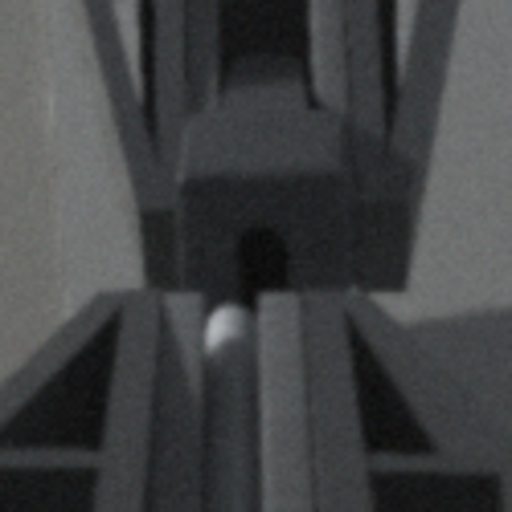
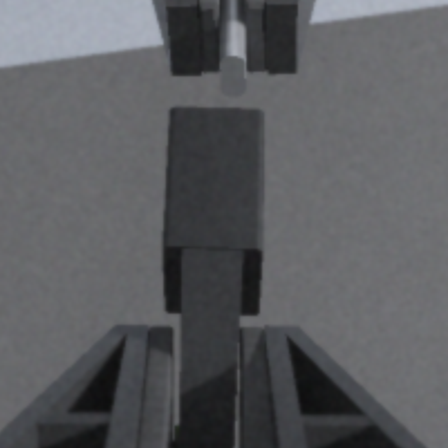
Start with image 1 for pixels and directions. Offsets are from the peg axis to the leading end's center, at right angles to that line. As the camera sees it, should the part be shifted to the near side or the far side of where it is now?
the far side

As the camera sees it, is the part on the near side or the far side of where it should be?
the near side

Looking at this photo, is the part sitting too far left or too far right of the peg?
It's sitting too far right.

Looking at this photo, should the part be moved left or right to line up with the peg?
It should be moved left.

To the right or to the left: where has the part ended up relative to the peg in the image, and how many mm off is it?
To the right, 1.6 mm

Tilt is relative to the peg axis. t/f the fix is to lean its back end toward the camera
true

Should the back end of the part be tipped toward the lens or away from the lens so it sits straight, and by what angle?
Toward the lens, 3.4°

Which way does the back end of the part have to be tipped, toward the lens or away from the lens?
Toward the lens
